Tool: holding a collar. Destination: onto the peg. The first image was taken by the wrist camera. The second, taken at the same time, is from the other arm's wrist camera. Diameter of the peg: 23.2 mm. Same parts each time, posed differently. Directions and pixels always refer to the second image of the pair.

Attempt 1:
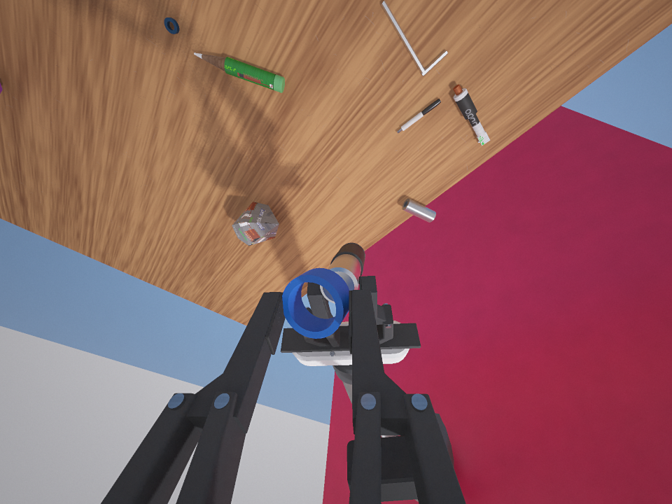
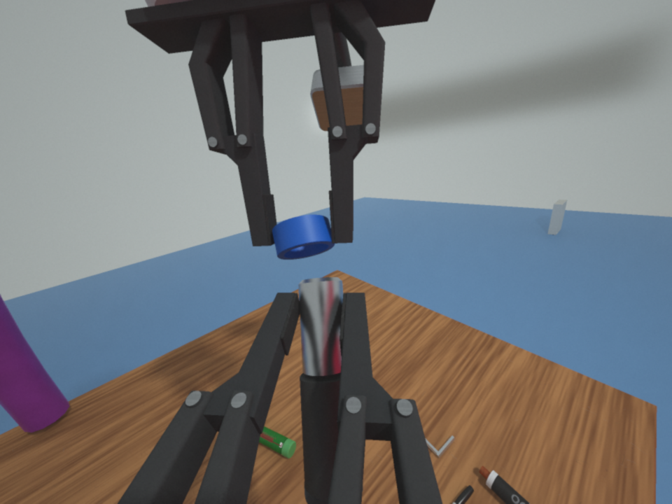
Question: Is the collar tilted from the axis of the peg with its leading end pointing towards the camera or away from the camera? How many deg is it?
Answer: towards, 3°

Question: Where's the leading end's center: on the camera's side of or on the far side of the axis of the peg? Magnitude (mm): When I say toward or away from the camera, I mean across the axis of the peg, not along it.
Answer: far side, 1.2 mm

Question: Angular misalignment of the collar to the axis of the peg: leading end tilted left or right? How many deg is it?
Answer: right, 9°

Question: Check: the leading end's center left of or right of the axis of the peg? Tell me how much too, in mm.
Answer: left, 6.2 mm

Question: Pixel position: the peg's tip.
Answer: (320, 279)

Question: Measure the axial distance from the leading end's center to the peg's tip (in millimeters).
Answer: 15.8 mm

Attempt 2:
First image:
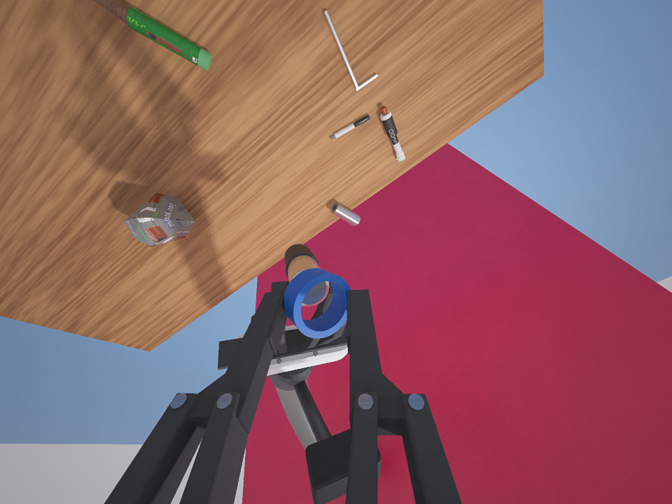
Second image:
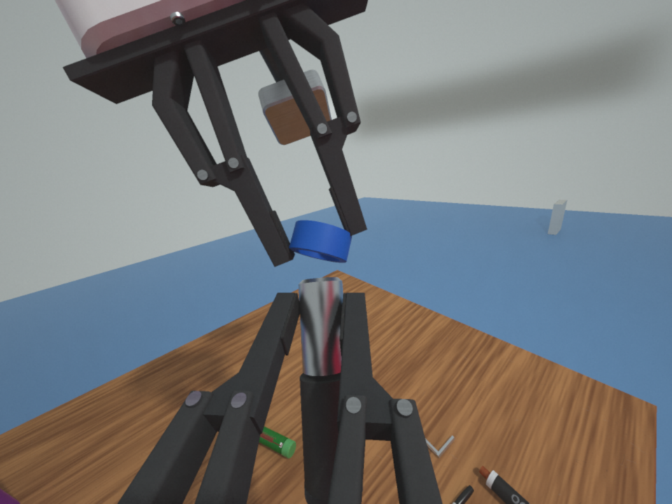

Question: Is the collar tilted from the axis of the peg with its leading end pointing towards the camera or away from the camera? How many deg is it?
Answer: away, 3°

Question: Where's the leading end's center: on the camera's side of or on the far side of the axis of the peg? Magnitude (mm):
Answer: camera's side, 0.4 mm

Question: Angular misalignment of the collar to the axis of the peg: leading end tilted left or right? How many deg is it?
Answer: left, 17°

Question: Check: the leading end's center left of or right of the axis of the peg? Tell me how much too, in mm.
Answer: left, 0.5 mm

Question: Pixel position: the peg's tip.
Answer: (320, 279)

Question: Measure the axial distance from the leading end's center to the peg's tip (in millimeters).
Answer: 12.6 mm

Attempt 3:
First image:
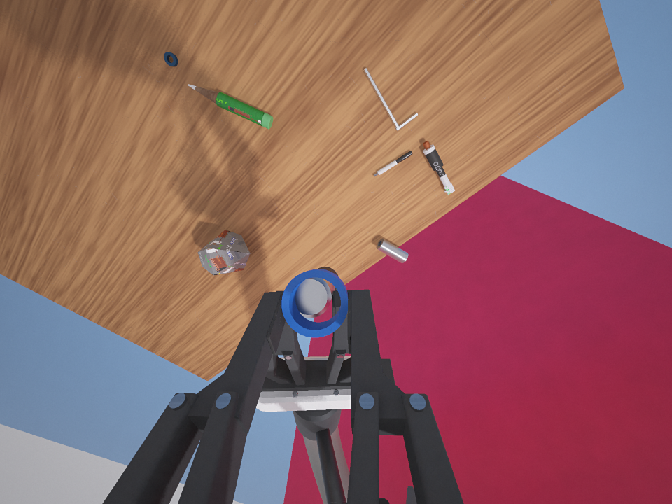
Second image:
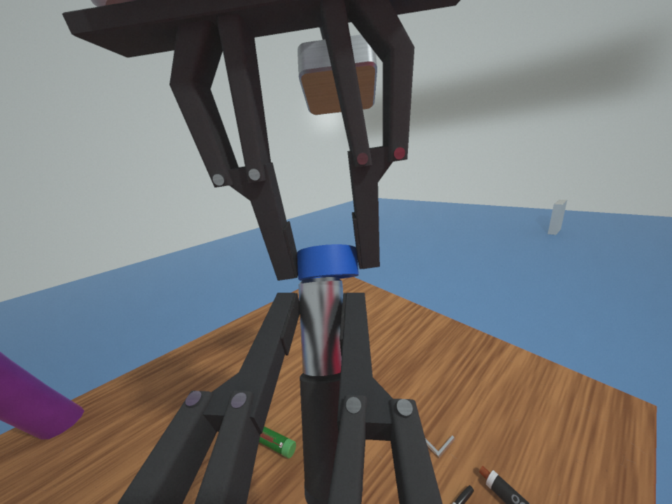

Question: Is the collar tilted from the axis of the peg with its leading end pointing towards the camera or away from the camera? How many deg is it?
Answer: 0°

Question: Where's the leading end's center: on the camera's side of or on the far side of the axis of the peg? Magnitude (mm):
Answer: camera's side, 1.6 mm

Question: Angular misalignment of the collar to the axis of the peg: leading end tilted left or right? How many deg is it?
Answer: 0°

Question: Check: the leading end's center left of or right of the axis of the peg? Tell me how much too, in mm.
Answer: right, 4.7 mm

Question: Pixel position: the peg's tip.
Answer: (320, 279)

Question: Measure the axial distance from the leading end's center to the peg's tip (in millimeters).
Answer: 0.2 mm

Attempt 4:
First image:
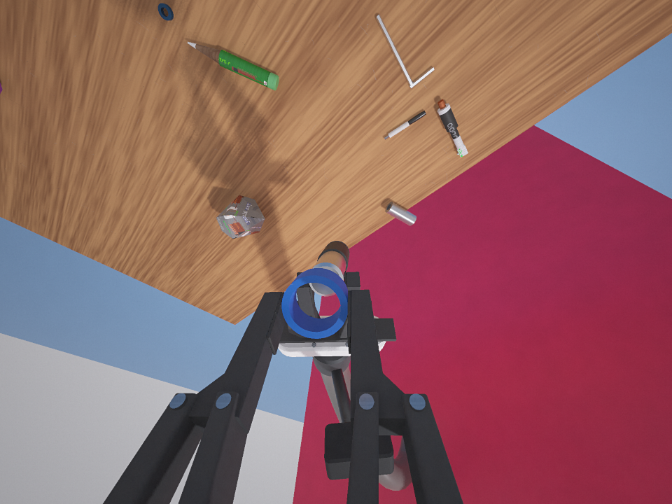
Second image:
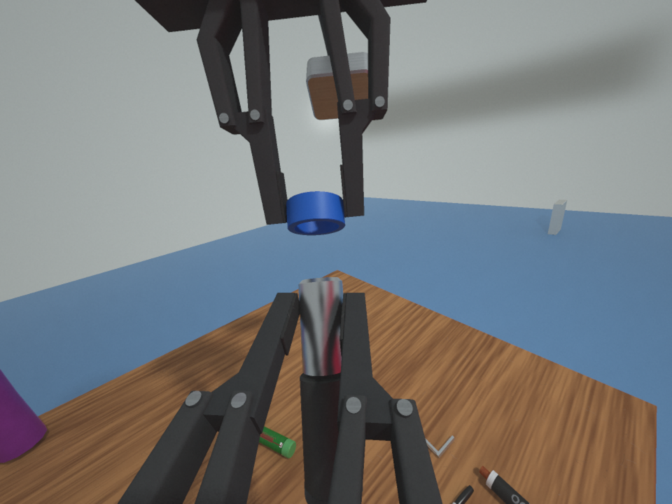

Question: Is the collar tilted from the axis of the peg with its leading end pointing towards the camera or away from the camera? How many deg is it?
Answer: 0°

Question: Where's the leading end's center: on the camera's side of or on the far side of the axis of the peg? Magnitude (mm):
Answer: camera's side, 0.3 mm

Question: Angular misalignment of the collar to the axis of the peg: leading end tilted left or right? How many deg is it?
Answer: 0°

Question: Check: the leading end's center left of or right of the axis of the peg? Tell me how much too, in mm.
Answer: 0.0 mm

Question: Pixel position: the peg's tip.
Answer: (320, 279)

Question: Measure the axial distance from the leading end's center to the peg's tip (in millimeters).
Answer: 28.2 mm

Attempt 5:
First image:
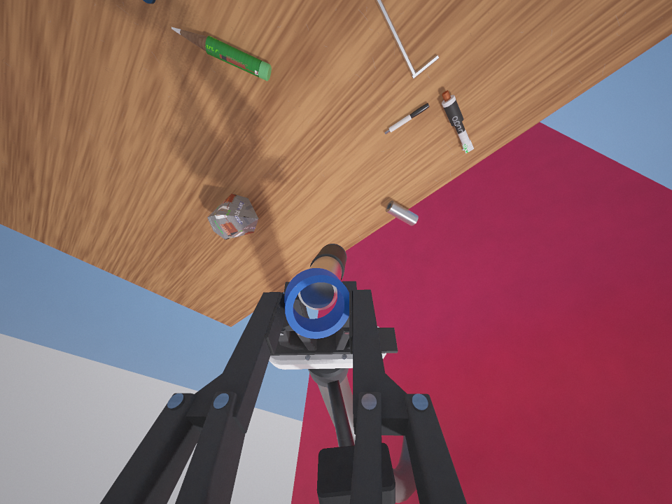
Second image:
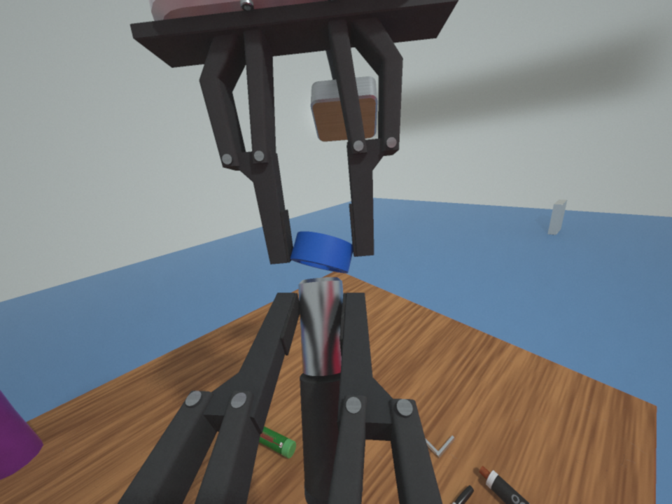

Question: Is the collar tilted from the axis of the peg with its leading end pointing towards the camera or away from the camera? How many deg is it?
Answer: away, 3°

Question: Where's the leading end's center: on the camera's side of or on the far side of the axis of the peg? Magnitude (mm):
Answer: 0.0 mm

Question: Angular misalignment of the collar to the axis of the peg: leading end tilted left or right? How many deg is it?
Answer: left, 18°

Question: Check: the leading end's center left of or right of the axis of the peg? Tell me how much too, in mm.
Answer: 0.0 mm

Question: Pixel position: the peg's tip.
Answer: (320, 279)

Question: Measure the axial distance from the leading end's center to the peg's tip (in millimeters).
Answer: 6.8 mm
